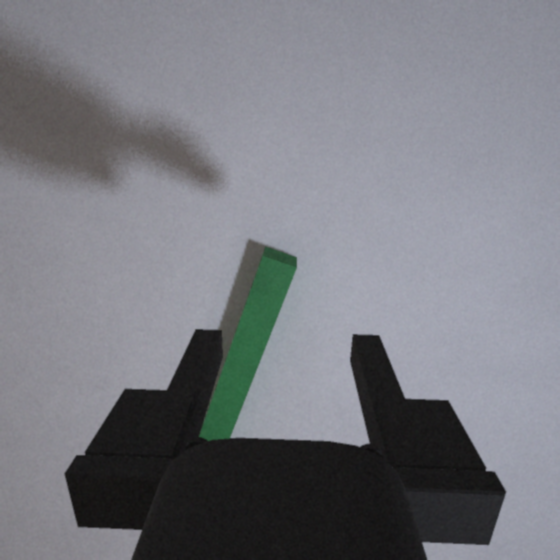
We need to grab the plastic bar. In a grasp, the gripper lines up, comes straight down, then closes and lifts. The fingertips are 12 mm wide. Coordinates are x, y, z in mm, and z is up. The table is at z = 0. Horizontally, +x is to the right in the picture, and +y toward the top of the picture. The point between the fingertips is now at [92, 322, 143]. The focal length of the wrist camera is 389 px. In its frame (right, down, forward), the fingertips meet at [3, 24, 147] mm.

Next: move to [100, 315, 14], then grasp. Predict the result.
A finger hits the plastic bar on the way in.

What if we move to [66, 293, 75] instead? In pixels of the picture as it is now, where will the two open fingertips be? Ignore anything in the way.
[199, 323] and [283, 325]

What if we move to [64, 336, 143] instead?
[144, 307] and [274, 311]

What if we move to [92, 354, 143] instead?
[218, 260] and [356, 263]

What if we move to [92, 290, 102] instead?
[240, 354] and [335, 357]
